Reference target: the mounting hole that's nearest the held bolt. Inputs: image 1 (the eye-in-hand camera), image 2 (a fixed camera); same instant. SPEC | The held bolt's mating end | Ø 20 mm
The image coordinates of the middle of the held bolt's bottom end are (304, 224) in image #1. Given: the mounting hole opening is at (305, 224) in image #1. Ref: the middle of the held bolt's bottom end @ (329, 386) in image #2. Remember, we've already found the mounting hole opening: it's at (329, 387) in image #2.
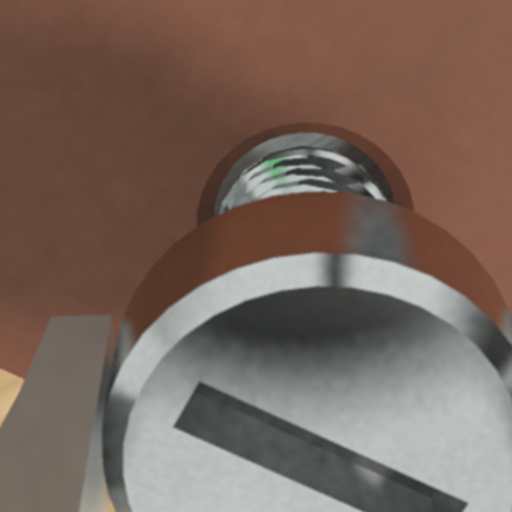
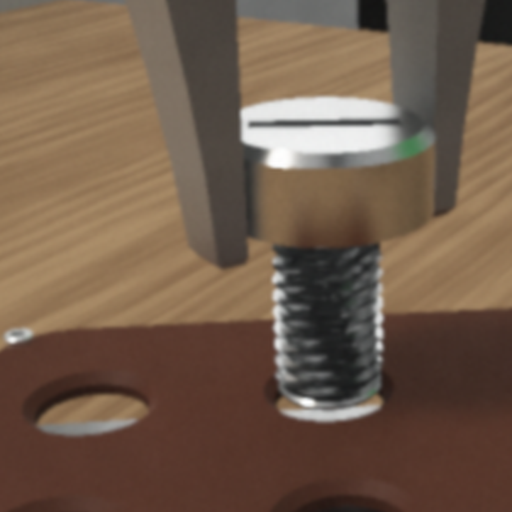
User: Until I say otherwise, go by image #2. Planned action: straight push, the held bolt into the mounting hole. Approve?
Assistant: Yes. It's lined up and straight, so slide it straight in.
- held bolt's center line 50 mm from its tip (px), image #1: (321, 458)
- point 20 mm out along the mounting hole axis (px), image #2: (326, 291)
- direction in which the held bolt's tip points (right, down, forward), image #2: [-0.02, 0.90, 0.44]
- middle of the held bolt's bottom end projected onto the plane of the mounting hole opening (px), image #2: (329, 388)
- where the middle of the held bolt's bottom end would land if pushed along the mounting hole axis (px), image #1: (304, 224)

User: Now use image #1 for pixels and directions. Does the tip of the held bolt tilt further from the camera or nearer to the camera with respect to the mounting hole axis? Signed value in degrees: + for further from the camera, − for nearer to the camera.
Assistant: 0.6
